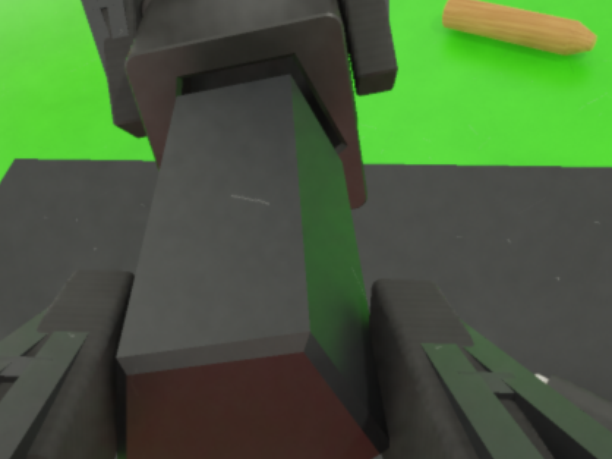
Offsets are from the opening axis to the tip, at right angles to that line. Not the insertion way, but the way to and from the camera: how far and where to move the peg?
1.7 mm farther from the camera
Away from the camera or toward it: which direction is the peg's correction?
Away from the camera.
